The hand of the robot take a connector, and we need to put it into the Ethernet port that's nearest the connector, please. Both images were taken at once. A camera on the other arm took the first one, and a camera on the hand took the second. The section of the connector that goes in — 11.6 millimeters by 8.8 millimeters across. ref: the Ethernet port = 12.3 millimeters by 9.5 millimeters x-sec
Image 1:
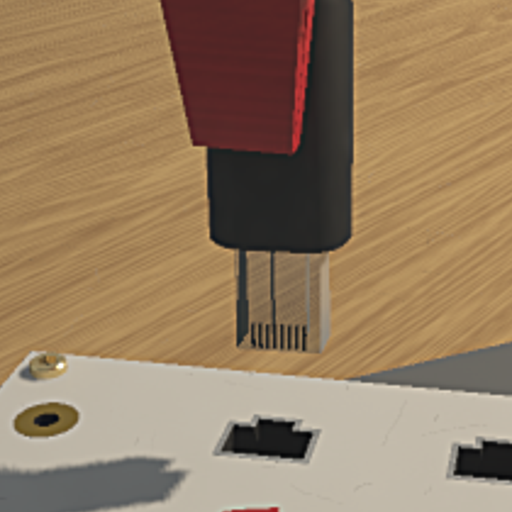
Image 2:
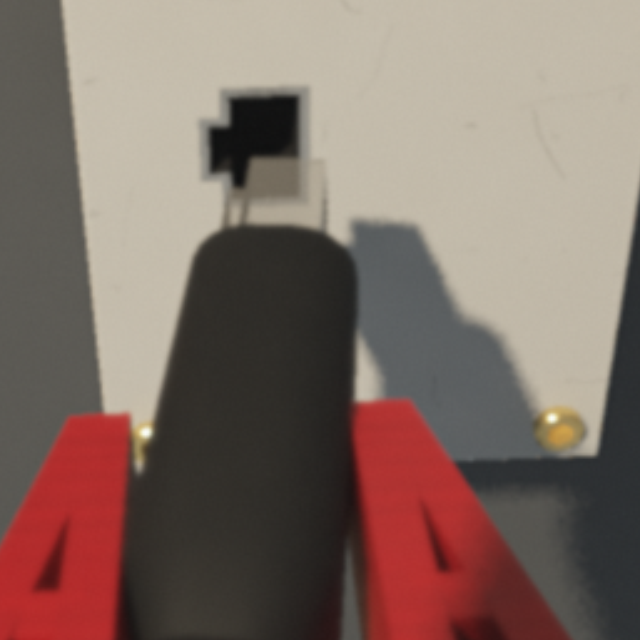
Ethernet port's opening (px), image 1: (267, 442)
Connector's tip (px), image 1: (284, 343)
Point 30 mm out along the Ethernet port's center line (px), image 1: (260, 256)
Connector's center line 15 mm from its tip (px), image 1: (282, 239)
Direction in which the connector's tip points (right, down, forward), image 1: [-0.02, 0.94, 0.33]
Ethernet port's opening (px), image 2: (265, 148)
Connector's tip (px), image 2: (290, 211)
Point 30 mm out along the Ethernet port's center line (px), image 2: (283, 323)
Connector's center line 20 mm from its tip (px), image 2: (269, 353)
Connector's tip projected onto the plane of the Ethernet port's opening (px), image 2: (278, 119)
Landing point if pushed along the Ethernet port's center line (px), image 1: (287, 449)
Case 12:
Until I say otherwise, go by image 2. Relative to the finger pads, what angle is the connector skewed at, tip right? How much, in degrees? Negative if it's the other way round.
+8
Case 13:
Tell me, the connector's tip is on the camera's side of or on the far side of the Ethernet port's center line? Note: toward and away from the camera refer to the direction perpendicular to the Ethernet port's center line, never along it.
Camera's side
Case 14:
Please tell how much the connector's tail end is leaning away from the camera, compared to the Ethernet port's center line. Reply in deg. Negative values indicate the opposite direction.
+1
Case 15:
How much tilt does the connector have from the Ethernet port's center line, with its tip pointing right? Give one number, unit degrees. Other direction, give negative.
+8
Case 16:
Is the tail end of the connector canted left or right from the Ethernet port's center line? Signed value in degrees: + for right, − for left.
-8
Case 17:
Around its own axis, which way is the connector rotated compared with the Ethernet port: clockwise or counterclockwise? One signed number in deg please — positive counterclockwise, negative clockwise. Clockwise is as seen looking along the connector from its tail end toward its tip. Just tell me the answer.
+1
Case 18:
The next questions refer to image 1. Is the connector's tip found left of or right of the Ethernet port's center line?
Right
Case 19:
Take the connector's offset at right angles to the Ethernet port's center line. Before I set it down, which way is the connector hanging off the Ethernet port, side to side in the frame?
Right
